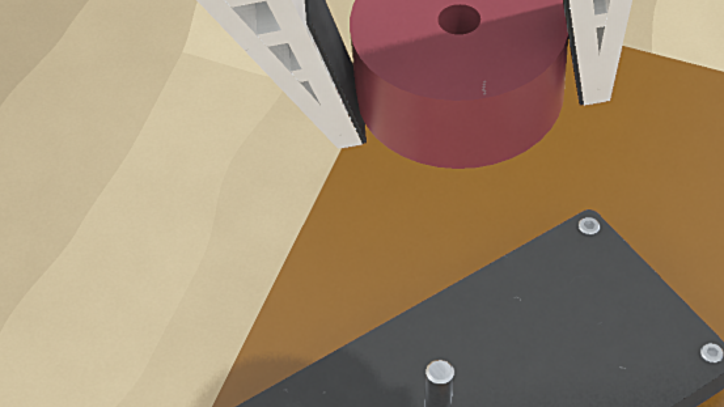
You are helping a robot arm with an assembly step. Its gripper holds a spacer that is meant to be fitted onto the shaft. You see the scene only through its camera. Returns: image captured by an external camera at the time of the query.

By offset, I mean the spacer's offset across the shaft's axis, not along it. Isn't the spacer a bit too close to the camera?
Yes

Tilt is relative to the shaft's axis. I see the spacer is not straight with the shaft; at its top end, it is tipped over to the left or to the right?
It is tipped to the left.
